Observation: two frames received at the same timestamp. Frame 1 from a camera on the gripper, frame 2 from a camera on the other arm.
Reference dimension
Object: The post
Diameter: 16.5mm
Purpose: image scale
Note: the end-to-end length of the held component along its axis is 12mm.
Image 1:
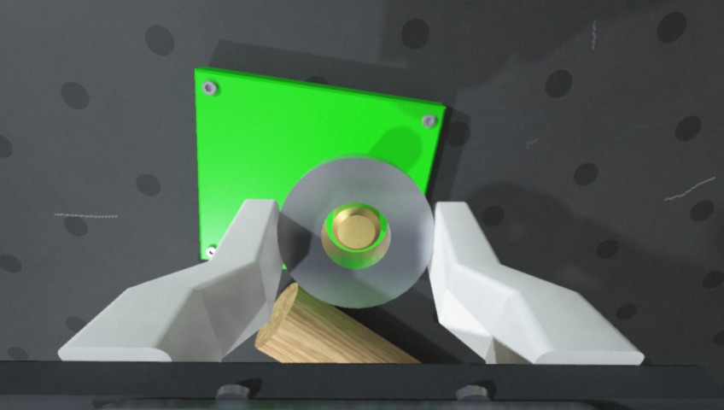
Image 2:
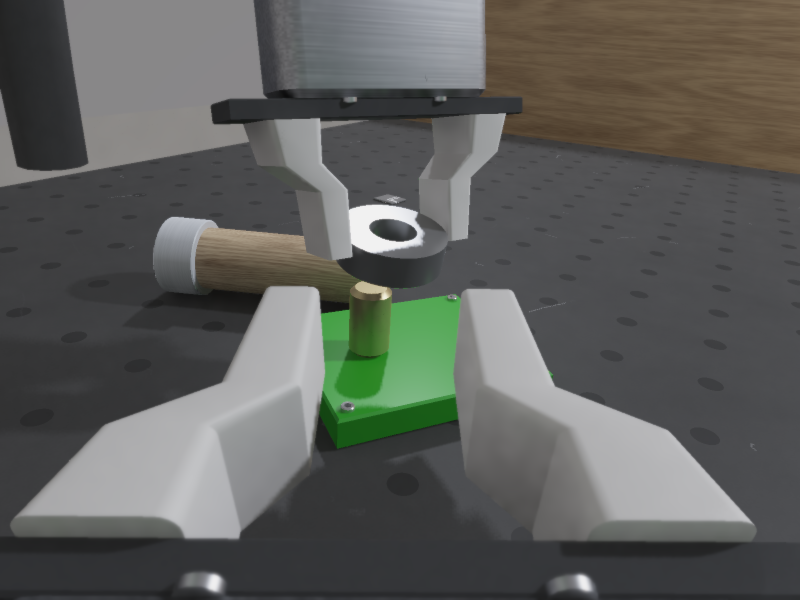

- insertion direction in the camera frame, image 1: [-0.01, -0.41, 0.91]
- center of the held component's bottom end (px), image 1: (356, 223)
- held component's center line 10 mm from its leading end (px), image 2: (392, 234)
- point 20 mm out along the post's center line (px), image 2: (373, 238)
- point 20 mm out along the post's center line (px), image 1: (356, 266)
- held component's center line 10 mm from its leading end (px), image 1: (356, 234)
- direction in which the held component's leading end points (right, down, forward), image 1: [0.00, -0.24, 0.97]
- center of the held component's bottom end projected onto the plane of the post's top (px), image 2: (386, 298)
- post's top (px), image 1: (356, 232)

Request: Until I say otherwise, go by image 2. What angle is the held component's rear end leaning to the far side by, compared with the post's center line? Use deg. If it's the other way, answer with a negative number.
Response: -9

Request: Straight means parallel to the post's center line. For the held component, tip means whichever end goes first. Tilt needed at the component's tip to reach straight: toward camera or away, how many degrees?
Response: Toward, 9°
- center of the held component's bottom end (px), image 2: (388, 258)

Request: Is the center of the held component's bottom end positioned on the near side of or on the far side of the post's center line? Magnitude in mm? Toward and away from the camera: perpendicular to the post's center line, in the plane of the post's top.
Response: near side, 9.7 mm

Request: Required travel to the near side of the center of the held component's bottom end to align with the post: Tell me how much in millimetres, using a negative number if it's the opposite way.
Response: -9.7
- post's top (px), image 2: (371, 287)

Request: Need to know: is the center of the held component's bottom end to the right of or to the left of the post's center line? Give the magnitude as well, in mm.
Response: right, 5.9 mm
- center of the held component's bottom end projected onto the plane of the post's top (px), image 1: (356, 200)
